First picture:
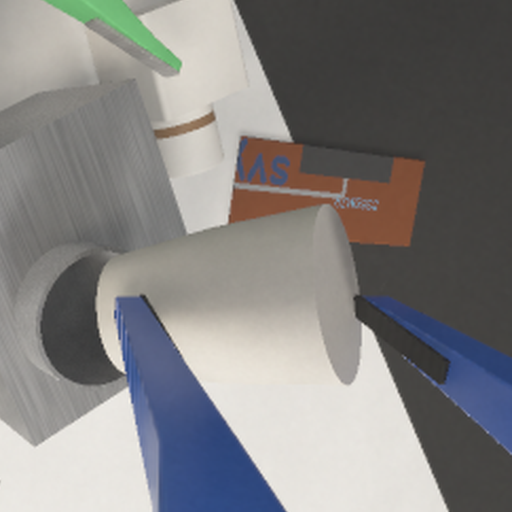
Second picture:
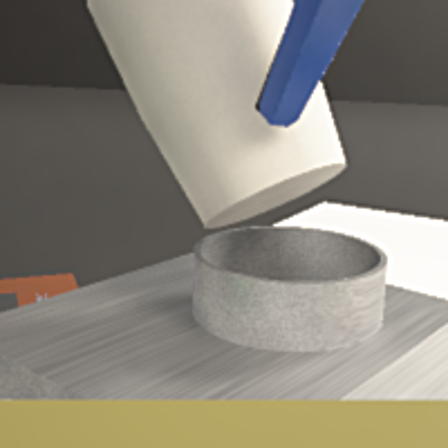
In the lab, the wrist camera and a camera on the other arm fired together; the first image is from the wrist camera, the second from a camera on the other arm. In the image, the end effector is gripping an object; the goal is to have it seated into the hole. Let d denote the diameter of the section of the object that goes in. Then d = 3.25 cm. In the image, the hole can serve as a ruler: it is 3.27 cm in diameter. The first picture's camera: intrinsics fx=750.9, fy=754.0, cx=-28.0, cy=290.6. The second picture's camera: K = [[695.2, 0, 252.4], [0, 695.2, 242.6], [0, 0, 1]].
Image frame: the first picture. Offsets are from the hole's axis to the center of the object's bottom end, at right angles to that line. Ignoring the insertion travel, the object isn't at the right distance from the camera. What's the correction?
Move it farther from the camera.
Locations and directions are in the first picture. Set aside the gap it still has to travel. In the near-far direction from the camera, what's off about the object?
It's too near the camera.
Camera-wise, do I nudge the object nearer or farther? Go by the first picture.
farther
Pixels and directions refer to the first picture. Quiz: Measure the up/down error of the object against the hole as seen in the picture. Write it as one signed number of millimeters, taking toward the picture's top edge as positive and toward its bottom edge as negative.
+3 mm
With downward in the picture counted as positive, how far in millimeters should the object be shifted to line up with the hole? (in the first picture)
+3 mm
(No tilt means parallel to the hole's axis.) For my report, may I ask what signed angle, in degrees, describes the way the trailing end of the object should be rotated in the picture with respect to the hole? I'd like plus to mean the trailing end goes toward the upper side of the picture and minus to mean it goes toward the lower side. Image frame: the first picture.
-23.5°
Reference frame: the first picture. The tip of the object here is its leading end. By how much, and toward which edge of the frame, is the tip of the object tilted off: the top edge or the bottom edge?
23.5° toward the bottom edge
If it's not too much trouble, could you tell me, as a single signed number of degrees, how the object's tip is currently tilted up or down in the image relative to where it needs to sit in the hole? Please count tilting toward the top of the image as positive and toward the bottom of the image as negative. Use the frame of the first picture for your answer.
-23.5°
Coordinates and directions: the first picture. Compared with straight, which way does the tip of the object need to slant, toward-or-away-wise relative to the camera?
Away from the camera
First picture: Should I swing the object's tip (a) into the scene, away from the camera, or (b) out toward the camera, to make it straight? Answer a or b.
a
